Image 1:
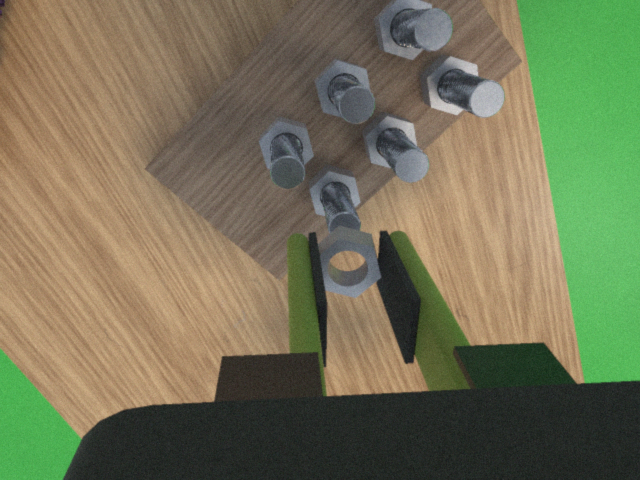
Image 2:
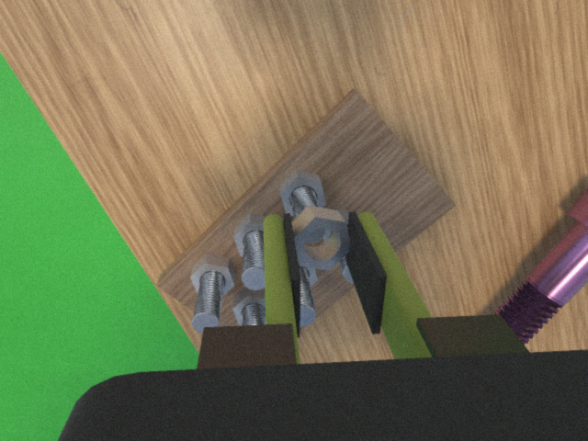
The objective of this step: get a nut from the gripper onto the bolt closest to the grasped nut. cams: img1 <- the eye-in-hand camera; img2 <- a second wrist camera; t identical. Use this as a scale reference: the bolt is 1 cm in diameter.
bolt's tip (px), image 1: [344, 227]
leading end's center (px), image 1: [347, 254]
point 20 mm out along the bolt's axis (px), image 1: [354, 259]
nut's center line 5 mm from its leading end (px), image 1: [347, 262]
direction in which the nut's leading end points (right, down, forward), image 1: [0.04, -0.43, 0.90]
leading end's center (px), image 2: [315, 231]
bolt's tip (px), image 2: [311, 230]
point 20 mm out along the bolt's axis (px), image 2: [319, 262]
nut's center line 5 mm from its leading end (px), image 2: [319, 238]
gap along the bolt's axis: 8.9 mm
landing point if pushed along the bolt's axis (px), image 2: [312, 218]
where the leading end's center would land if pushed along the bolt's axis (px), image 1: [343, 240]
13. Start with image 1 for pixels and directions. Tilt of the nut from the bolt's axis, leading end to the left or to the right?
right
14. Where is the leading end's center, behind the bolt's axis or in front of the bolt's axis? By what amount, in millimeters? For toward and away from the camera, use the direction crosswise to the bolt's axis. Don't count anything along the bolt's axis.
behind, 4.0 mm
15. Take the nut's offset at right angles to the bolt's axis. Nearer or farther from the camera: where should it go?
nearer
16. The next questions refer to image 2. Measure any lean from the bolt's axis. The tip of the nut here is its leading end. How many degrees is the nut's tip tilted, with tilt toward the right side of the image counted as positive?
-6°
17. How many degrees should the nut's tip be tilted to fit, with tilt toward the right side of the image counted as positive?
6°
